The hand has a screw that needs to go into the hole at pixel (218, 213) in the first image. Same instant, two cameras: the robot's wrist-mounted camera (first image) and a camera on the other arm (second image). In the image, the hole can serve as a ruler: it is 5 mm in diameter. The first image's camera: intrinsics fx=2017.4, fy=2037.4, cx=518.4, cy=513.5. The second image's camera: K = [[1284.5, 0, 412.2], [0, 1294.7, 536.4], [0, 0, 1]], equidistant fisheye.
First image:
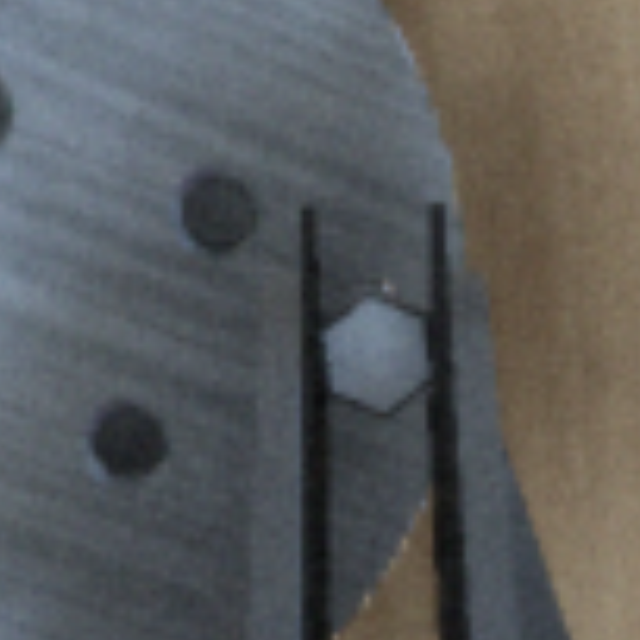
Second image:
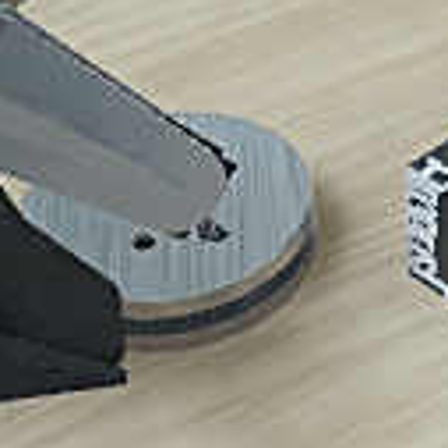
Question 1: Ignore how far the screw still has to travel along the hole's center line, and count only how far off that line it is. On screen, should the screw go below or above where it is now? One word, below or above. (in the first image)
above

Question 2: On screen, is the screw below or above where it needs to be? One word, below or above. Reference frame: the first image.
below

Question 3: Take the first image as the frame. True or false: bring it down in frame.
False

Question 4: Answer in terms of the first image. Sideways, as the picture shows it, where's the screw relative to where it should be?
Too far right

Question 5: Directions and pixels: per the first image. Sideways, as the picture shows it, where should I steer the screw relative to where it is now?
Further left

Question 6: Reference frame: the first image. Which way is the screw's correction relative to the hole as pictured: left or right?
Left

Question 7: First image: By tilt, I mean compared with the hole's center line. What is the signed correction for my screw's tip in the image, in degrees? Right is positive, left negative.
-4°

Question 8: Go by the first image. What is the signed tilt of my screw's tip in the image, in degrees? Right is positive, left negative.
4°
